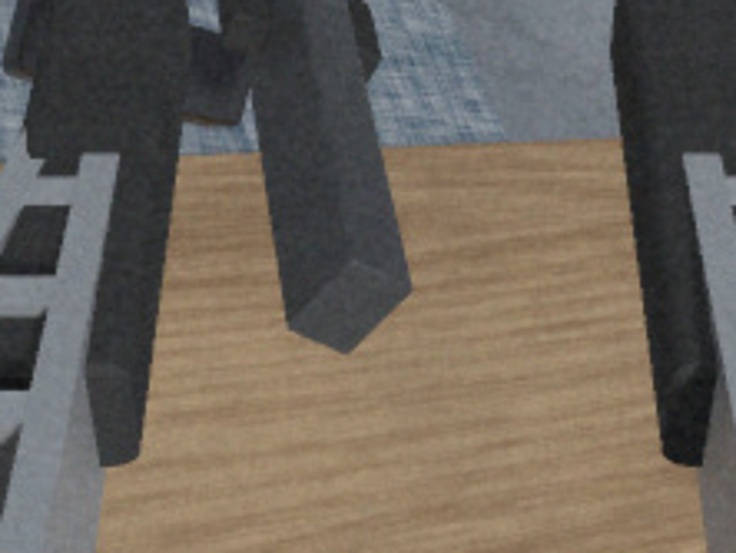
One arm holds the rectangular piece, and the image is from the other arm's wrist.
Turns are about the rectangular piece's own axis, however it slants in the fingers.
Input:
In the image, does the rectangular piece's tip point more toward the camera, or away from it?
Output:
Toward
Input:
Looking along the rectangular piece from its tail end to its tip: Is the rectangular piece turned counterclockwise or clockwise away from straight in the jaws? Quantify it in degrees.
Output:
Counterclockwise, 14°
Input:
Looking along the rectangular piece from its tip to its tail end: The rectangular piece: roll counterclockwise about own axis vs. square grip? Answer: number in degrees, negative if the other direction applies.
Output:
-14
